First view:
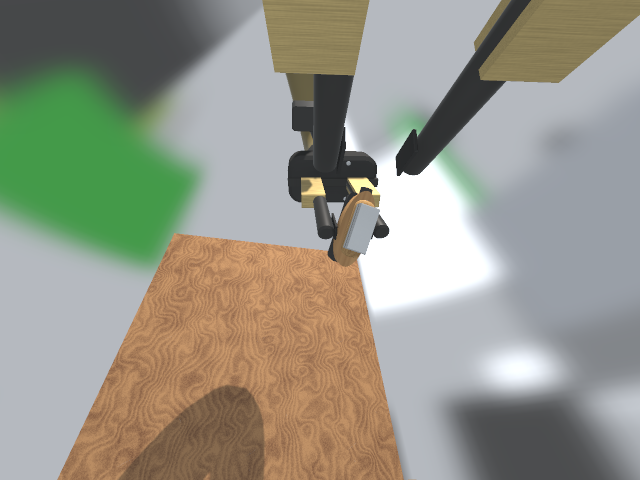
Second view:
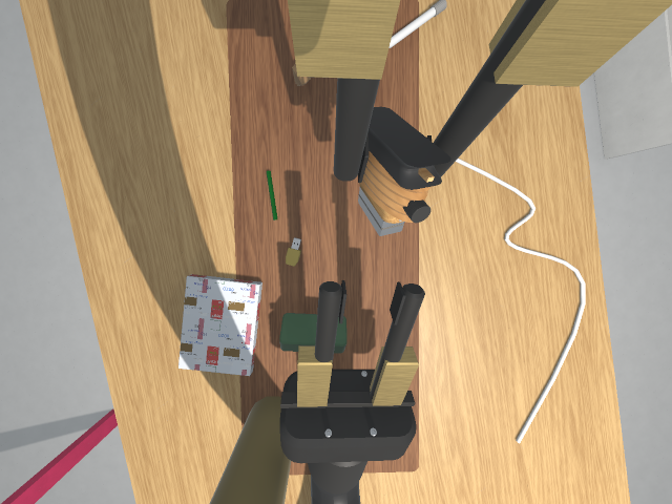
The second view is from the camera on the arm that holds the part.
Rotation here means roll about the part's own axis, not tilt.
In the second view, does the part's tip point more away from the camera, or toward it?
Away
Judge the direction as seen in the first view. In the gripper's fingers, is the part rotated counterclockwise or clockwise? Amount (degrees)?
Clockwise, 19°
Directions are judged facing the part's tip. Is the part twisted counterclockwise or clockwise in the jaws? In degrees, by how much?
Clockwise, 19°
